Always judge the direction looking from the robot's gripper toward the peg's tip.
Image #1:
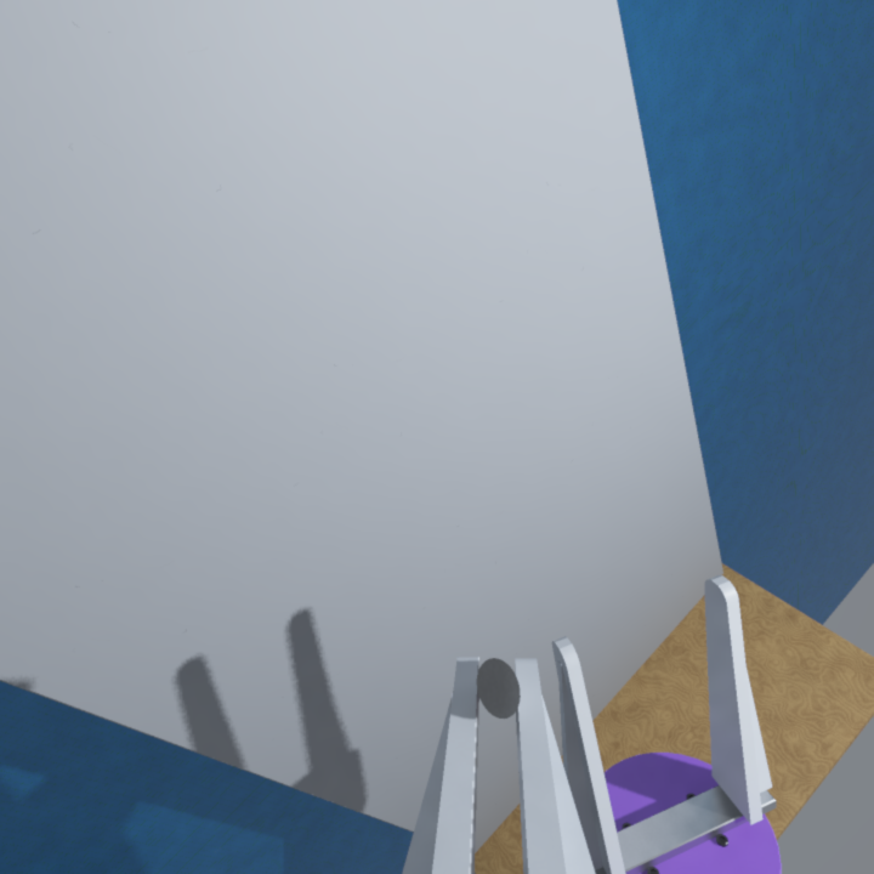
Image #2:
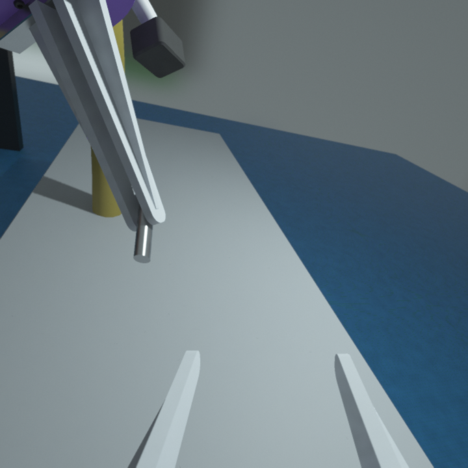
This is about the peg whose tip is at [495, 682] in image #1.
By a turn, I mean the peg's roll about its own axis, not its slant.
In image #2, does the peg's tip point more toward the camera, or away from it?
toward
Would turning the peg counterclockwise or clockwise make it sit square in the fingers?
clockwise
